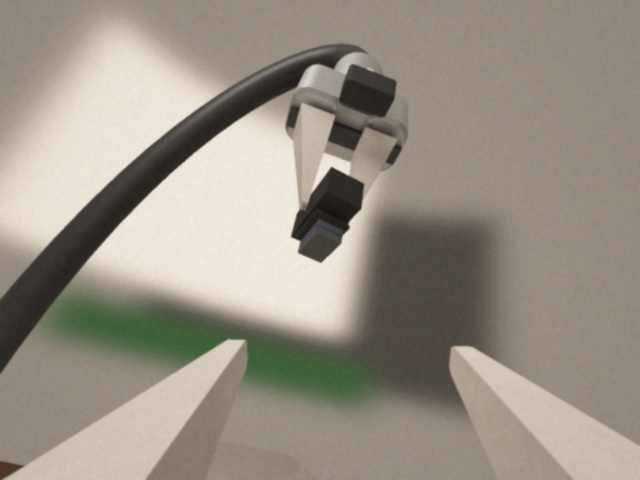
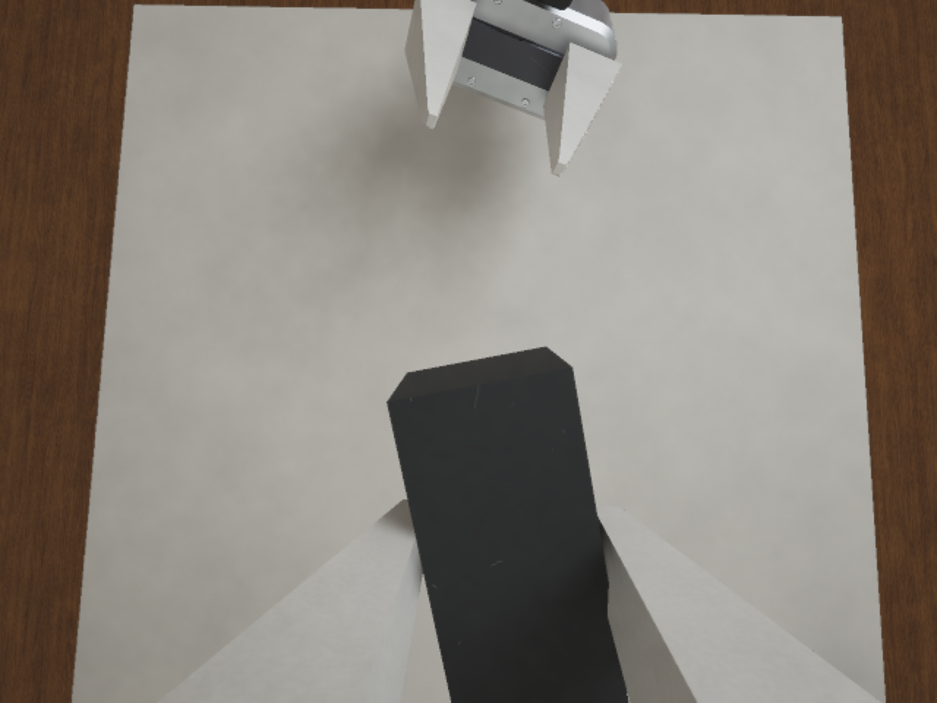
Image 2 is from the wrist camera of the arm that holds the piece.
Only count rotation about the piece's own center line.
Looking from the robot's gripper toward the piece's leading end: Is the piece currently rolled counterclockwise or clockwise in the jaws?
Counterclockwise

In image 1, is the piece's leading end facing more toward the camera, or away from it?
Toward

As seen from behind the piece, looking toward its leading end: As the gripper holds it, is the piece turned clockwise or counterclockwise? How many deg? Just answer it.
Counterclockwise, 11.5°

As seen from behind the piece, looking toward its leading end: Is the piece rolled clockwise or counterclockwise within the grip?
Counterclockwise
